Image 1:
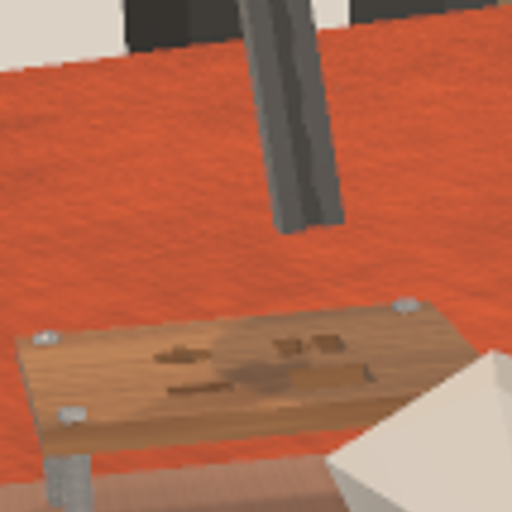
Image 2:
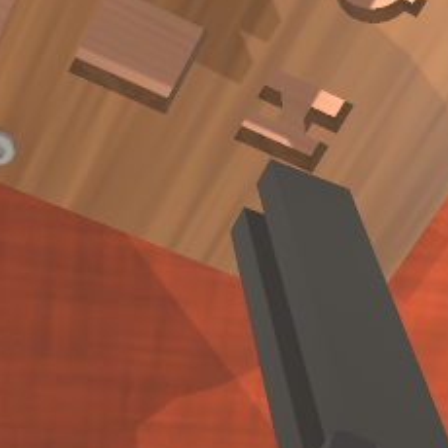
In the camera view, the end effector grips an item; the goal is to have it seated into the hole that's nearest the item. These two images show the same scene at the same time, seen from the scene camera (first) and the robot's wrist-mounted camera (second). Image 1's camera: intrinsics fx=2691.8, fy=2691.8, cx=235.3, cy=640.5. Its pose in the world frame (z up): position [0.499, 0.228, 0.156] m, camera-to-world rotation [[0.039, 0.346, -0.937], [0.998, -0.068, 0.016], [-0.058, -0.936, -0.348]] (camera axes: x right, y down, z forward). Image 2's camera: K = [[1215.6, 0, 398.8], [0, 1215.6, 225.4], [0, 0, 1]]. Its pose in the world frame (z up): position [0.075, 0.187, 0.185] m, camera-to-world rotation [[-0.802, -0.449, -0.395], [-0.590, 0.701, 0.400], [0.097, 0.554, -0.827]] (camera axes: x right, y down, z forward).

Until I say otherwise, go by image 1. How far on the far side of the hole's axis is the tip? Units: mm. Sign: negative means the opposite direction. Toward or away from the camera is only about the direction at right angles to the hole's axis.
0
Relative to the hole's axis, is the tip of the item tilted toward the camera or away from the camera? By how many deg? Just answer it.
toward, 5 degrees
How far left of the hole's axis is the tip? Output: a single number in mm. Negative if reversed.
-1
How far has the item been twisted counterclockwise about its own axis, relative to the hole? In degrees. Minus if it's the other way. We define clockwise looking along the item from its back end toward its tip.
0
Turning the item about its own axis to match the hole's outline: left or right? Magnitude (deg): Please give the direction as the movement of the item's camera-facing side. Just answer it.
0 degrees
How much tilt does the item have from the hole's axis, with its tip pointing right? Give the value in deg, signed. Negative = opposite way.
6
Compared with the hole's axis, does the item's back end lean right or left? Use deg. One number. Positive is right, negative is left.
-6
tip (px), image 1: (309, 226)
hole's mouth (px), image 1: (309, 344)
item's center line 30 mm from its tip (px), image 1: (282, 55)
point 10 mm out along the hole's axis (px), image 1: (306, 290)
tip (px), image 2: (289, 210)
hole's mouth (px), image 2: (293, 122)
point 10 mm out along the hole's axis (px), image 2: (295, 158)
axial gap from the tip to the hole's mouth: 22 mm
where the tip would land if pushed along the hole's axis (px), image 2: (286, 125)
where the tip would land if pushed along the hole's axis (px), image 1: (315, 345)
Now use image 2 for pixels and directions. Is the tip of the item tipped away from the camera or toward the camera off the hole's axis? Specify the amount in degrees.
away, 2 degrees
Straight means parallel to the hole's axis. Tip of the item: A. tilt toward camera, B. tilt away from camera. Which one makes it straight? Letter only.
A
